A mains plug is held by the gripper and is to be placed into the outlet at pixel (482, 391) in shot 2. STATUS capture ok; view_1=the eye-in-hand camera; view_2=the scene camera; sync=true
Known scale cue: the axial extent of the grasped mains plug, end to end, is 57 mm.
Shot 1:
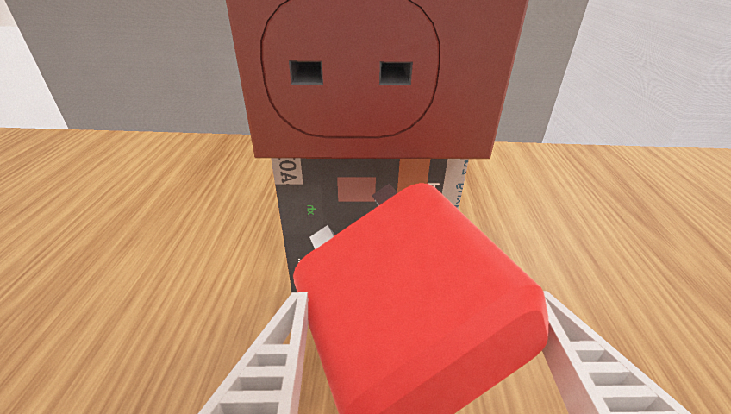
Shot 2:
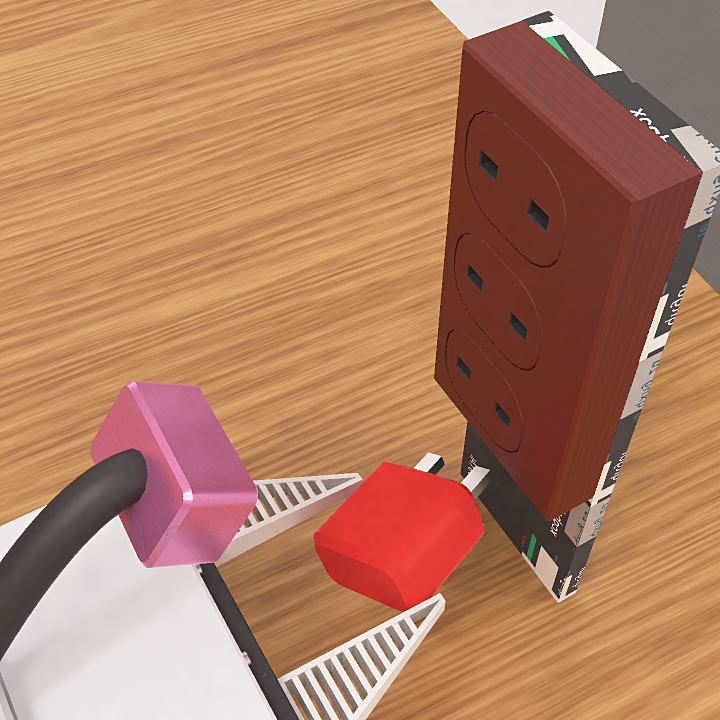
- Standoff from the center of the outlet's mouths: 4.9 mm
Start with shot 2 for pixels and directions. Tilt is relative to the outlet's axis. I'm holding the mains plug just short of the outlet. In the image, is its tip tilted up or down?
Up
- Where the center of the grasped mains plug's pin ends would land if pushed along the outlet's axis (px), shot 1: (352, 203)
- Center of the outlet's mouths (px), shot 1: (351, 73)
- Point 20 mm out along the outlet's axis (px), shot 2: (430, 416)
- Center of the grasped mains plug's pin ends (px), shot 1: (352, 213)
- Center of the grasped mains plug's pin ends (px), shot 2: (460, 464)
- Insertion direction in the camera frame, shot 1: [-0.02, -0.59, 0.81]
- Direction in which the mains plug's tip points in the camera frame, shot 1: [-0.38, -0.53, 0.76]
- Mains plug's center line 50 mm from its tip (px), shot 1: (442, 352)
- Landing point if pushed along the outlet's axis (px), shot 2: (472, 458)
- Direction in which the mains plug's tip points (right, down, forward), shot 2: [0.63, -0.60, 0.50]
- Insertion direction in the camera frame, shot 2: [0.86, -0.39, 0.31]
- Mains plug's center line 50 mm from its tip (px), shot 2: (372, 563)
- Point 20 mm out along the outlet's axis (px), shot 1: (350, 102)
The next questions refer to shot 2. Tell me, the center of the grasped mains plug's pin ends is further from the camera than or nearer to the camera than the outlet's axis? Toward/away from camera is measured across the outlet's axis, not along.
Further
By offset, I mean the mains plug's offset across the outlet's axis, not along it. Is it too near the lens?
No
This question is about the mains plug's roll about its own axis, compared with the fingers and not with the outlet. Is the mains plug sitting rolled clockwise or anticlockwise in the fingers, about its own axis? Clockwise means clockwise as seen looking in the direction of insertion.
Anticlockwise
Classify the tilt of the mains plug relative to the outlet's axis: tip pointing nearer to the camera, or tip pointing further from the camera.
Further
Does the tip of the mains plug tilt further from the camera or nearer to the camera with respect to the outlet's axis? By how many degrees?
Further, 11 degrees
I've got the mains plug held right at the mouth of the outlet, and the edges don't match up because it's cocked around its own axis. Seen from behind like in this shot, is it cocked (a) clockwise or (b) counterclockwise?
b
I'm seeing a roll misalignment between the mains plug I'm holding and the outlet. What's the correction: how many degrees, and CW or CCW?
27° CW
